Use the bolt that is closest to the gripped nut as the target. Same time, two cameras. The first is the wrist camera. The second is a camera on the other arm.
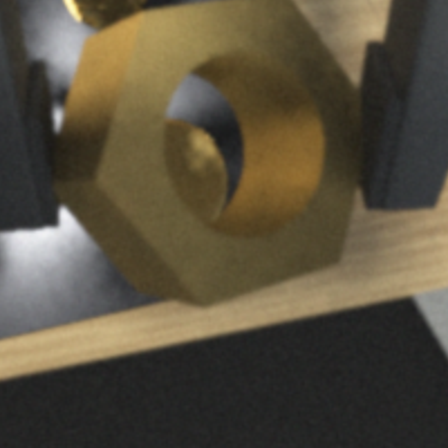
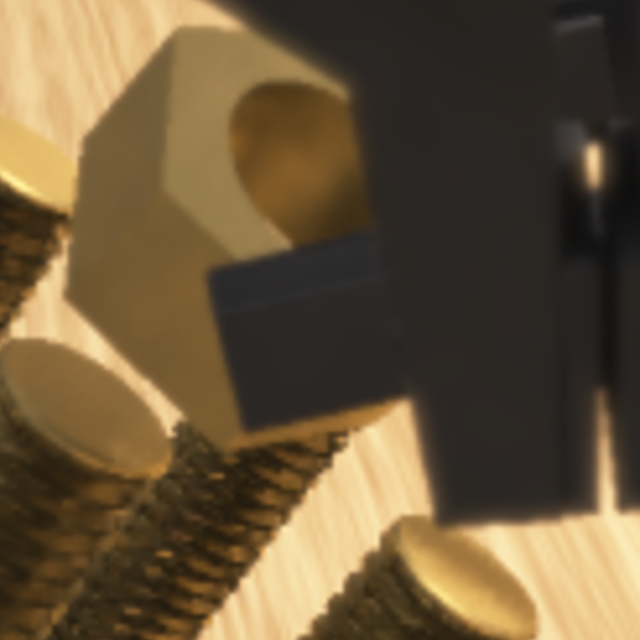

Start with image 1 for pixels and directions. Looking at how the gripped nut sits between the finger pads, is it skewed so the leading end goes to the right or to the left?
Left

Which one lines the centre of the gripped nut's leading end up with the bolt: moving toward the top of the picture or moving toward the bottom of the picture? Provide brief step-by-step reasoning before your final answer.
Leading end at (175, 151), bolt at (162, 182)
Gap along the axis ≈ 17.1 mm
Pushed straight on, it lands at (169, 155)
Its miss has a component of 27.1 px toward the top of the picture
Scale that way ≈ 6.74 px/mm
Offset = 27.1 / 6.74 = 4.0 mm
Answer: Down

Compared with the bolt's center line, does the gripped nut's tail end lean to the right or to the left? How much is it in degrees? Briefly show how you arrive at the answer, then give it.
Leading end at (175, 151)
10 mm back along its center line: (215, 147)
If it were straight, that would be at (180, 148)
The difference has a component of 35.4 px to the right
At about 8.53 px/mm, that's 35.4 / 8.53 = 4.2 mm
Its tail end leans asin(4.2 / 10) = 25° that way, so its leading end points to the left
Answer: 25° right

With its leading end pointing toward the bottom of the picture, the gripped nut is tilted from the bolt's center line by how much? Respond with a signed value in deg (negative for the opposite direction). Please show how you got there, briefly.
Leading end at (175, 151)
10 mm back along its center line: (215, 147)
If it were straight, that would be at (180, 148)
The difference has a component of 1.6 px toward the top of the picture
At about 8.54 px/mm, that's 1.6 / 8.54 = 0.2 mm
Its tail end leans asin(0.2 / 10) = 1° that way, so its leading end points toward the bottom of the picture
Answer: 1
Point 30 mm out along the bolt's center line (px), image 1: (172, 183)
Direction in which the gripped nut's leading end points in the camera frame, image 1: [-0.44, 0.04, 0.90]
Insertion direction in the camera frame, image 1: [-0.03, 0.02, 1.00]
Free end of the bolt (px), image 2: (88, 400)
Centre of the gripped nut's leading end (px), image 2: (226, 284)
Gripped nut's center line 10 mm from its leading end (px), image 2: (286, 223)
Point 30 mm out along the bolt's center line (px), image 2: (269, 144)
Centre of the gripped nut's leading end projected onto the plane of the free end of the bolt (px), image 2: (124, 426)

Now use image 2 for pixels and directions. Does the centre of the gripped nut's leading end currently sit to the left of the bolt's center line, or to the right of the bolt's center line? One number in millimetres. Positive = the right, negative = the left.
4.2

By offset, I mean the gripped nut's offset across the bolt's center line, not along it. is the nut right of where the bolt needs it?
yes
